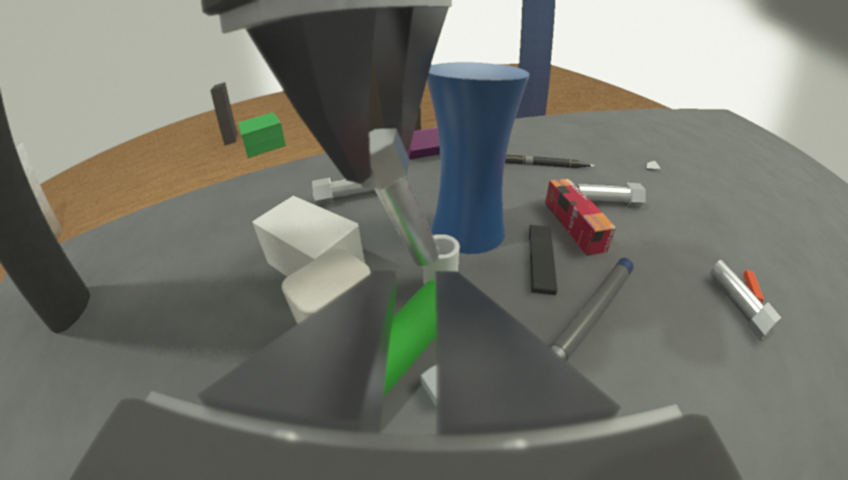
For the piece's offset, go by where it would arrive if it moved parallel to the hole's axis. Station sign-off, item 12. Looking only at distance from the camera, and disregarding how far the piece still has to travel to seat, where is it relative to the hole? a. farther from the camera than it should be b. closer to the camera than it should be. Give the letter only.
b
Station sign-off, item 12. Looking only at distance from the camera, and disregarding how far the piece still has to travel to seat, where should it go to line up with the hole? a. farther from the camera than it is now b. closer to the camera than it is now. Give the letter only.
a
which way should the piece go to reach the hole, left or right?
right
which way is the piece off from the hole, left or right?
left
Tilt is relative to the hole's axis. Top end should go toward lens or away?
away
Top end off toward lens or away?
toward
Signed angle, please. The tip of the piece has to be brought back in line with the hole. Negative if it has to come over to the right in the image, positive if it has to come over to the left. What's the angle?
17°
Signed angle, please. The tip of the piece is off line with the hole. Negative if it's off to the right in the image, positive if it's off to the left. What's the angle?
-17°
